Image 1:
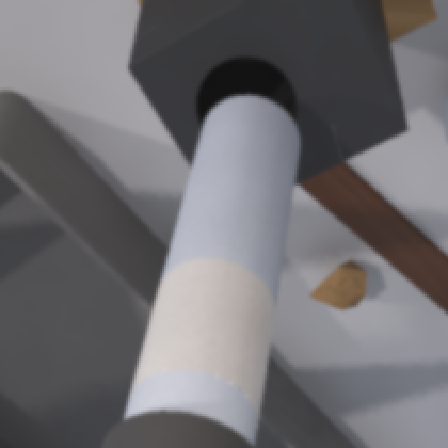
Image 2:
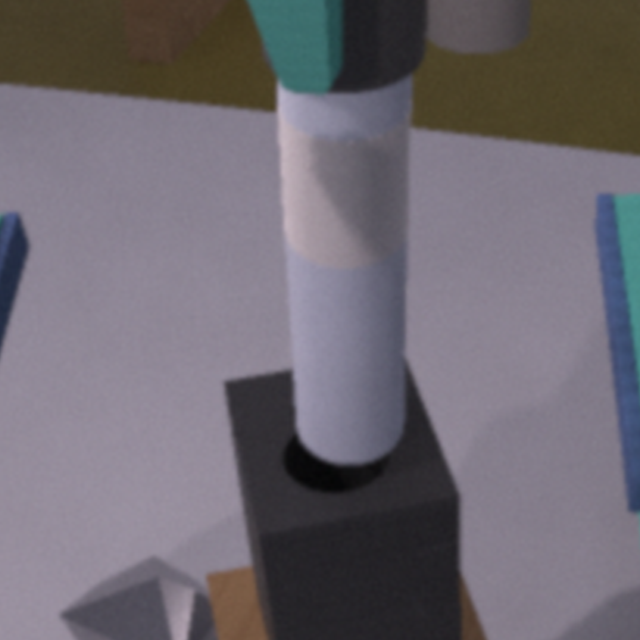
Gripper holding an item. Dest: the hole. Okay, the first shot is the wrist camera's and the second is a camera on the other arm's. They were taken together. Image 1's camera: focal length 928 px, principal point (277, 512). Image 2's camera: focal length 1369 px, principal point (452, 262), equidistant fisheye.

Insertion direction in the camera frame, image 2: [0.01, 0.81, 0.58]
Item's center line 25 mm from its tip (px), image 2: (348, 313)
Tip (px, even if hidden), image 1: (251, 139)
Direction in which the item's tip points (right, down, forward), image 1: [0.10, -0.80, 0.59]
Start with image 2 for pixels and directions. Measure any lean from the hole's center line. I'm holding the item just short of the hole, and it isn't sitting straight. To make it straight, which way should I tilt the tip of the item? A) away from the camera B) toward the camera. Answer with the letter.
B
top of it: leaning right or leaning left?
right
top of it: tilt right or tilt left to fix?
left
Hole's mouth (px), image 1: (246, 108)
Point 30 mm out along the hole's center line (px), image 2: (323, 304)
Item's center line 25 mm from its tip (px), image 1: (231, 233)
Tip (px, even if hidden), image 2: (350, 426)
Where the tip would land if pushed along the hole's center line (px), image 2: (352, 453)
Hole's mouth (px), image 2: (336, 455)
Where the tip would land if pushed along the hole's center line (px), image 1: (251, 122)
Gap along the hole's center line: 0.58 cm
